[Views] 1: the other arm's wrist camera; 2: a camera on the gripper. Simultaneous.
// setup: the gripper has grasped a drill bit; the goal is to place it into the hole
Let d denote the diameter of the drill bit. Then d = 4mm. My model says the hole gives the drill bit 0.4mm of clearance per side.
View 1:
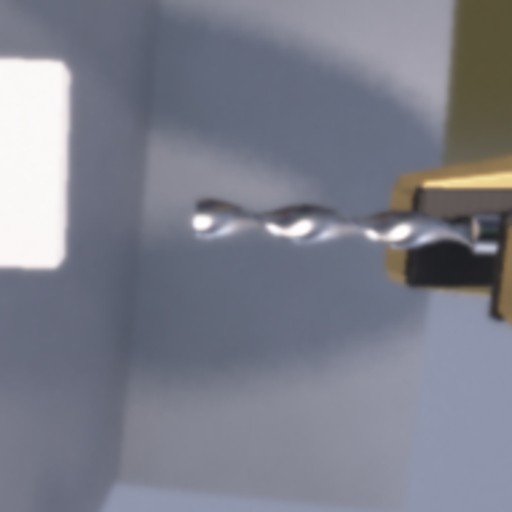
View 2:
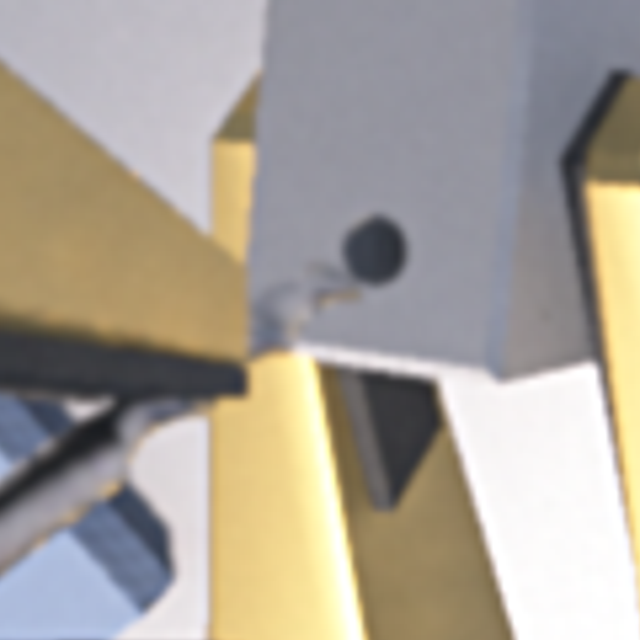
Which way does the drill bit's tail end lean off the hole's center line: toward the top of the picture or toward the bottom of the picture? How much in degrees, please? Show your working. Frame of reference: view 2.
Leading end at (334, 280)
30 mm back along its center line: (86, 462)
If it were straight, that would be at (73, 317)
The difference has a component of 146.8 px toward the bottom of the picture
At about 19.7 px/mm, that's 146.8 / 19.7 = 7.5 mm
Its tail end leans asin(7.5 / 30) = 14° that way, so its leading end points toward the top of the picture
So: 14 deg down

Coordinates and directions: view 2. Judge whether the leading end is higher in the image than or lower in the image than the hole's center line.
lower

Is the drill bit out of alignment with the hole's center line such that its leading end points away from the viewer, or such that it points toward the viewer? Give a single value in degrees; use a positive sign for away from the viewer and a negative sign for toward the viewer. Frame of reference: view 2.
-2

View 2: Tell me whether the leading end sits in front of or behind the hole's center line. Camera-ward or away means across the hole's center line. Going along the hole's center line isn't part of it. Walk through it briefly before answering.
View 2: leading end at (334, 280), hole at (375, 250)
View 1: leading end at (195, 217), hole at (51, 169)
Let g be the gap along the axis, d the offset away from view 2's camera, and s the offset downward in view 2
s ≈ 1.6 mm
In view 2 it looks 2.6 mm out along the axis: 0.43 g + 0.9 d - 0.01 s = 2.6
In view 1 it looks 14.7 mm out along the axis: 0.98 g + 0.04 d + 0.2 s = 14.7
Solving: g = 14.8 mm, d = -4.2 mm
So: in front
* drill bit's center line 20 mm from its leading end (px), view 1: (390, 228)
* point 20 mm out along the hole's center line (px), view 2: (229, 267)
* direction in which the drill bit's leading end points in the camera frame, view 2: [0.43, -0.41, 0.81]
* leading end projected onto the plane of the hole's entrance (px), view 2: (436, 267)
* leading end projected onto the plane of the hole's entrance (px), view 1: (51, 214)

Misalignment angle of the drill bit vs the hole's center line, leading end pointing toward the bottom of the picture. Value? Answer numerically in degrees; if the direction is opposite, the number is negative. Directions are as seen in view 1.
-2

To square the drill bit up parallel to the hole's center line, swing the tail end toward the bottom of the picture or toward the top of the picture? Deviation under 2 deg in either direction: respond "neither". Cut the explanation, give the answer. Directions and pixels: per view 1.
neither
